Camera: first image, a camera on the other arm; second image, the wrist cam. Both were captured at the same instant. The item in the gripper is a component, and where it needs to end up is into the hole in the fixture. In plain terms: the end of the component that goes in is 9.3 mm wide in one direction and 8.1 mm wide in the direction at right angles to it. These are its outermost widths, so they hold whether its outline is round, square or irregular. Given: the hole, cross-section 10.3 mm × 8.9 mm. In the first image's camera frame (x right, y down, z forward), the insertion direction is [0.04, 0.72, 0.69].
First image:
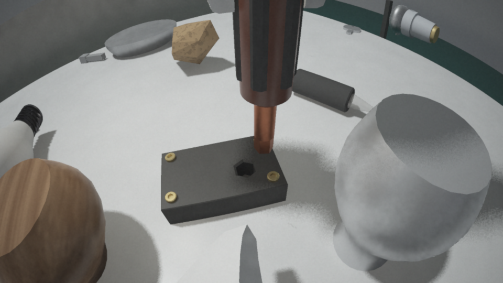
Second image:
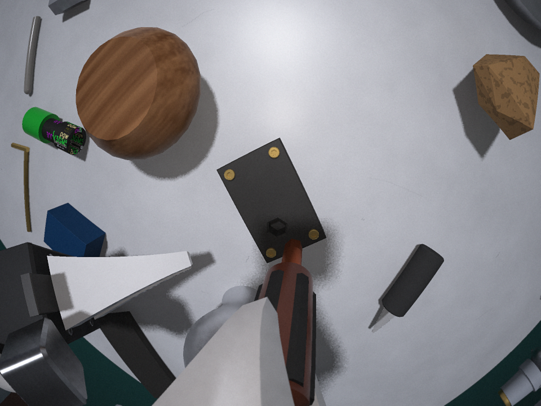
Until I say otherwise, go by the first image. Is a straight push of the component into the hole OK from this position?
No. Swing the component's back end 5° away from the viewer, pivoting on its tip. Roll it 20° clockwise, as seen from its back end. Shift the component 9.1 mm to the left and 7.1 mm toward the viewer. Then guide it straight in.
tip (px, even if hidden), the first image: x=263, y=147
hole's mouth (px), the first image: x=245, y=168
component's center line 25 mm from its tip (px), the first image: x=265, y=108
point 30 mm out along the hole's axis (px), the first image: x=241, y=119
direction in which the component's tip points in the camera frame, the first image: [0.01, 0.66, 0.75]
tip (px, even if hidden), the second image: x=293, y=245
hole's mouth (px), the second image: x=277, y=228
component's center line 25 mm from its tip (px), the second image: x=290, y=270
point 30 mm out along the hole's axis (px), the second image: x=274, y=252
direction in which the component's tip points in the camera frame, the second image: [0.14, -0.29, 0.95]
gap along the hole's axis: 6.4 mm
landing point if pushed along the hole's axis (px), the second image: x=293, y=241
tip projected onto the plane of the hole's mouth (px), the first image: x=263, y=156
